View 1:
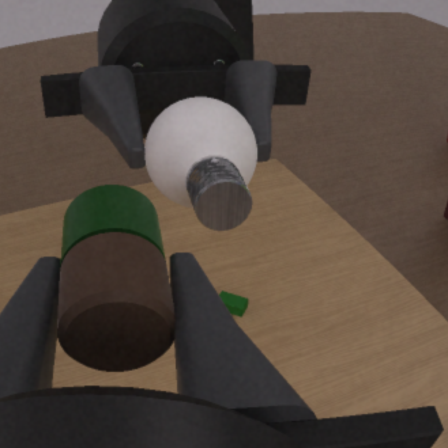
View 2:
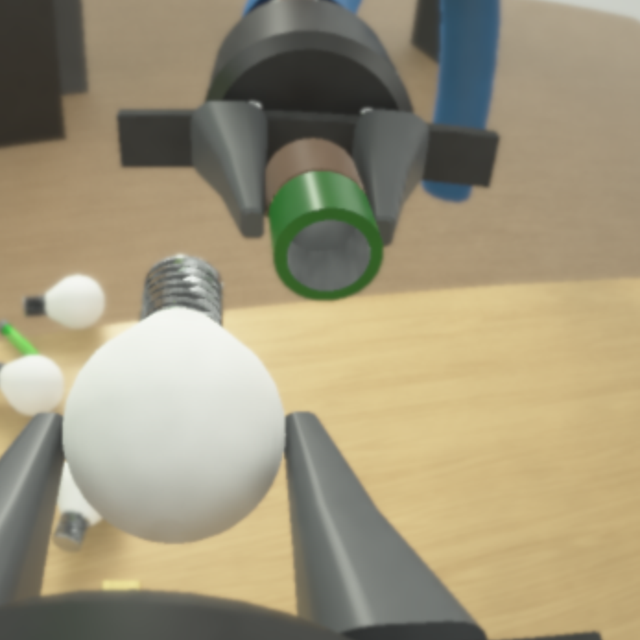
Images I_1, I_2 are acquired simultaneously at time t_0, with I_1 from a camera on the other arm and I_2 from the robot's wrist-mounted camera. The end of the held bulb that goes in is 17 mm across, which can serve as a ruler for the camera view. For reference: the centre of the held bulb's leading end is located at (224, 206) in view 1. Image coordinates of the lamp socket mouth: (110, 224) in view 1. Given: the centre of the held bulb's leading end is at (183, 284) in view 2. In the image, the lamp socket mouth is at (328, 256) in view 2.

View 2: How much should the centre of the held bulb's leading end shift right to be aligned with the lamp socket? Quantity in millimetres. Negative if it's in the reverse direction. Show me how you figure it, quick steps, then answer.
Leading end at (183, 284), lamp socket at (328, 256)
Gap along the axis ≈ 8.0 mm
Pushed straight in, it lands at (185, 264)
Its miss has a component of 144.5 px left
Scale that way ≈ 4.59 px/mm
Offset = 144.5 / 4.59 = 31.5 mm
=> 31.5
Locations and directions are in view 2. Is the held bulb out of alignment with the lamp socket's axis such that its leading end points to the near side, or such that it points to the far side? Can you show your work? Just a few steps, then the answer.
If it were straight, the held bulb would be seen about 34° from end-on
It's seen about 40° from end-on
Its back end leans 40 - 34 = 6° to the far side, so its leading end points to the near side
=> near side
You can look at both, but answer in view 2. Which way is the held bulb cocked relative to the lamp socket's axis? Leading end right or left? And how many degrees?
right, 1°
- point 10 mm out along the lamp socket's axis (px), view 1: (109, 203)
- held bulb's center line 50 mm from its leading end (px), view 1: (195, 141)
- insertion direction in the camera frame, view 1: [0.08, 0.65, -0.75]
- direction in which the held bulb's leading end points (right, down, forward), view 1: [0.07, 0.57, -0.82]
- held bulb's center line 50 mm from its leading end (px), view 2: (170, 483)
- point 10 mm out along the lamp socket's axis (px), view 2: (334, 282)
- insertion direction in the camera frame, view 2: [0.03, -0.73, 0.68]
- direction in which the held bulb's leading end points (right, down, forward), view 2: [0.03, -0.80, 0.60]
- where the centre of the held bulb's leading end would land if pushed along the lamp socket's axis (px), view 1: (230, 223)
